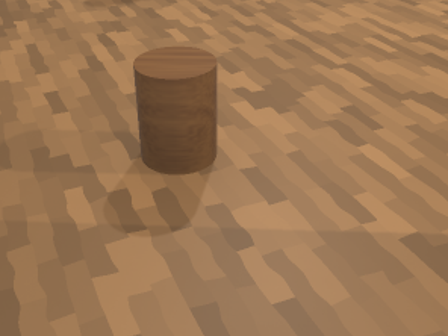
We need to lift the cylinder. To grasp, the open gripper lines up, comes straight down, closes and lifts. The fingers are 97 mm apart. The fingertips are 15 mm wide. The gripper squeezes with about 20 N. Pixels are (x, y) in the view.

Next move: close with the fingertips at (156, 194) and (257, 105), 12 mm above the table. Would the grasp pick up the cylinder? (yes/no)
no
